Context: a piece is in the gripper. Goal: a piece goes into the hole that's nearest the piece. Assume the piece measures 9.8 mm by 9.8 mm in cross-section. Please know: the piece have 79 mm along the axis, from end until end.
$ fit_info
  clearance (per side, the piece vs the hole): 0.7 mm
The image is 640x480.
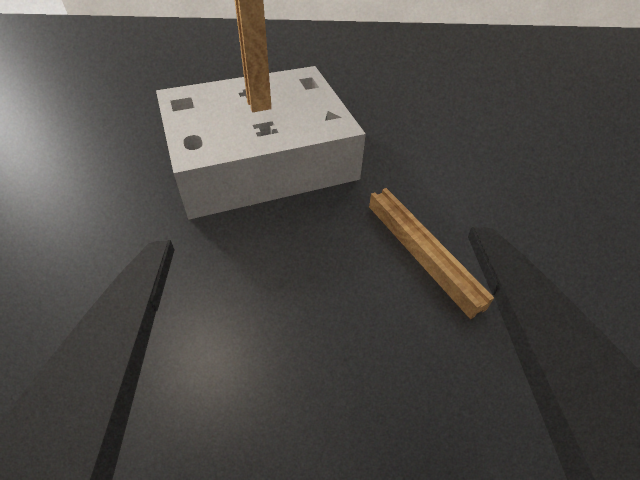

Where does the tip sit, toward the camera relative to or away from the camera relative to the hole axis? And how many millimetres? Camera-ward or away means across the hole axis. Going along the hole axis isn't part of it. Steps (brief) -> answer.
Tip at [259, 105], hole at [265, 128]
Gap along the axis ≈ 14.1 mm
Pushed straight in, it lands at [261, 130]
Its miss has a component of 1.0 px toward the camera
Scale that way ≈ 1.11 px/mm
Offset = 1.0 / 1.11 = 0.9 mm
=> Toward, 0.9 mm
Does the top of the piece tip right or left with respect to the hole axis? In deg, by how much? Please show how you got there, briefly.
Tip at [259, 105]
30 mm back along its center line: [253, 44]
If it were straight, that would be at [253, 44]
The difference has a component of 0.0 px right
At about 2.29 px/mm, that's 0.0 / 2.29 = 0.0 mm
Its top leans asin(0.0 / 30) = 0° that way
=> 0 degrees
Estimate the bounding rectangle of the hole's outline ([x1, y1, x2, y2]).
[252, 121, 277, 136]
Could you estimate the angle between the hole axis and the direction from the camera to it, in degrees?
56 degrees
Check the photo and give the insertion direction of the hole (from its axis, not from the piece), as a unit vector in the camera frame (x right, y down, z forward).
[-0.03, 0.66, 0.75]
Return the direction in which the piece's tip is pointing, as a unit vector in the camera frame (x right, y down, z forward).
[-0.03, 0.66, 0.75]
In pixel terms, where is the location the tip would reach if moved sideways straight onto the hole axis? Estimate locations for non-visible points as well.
[263, 104]
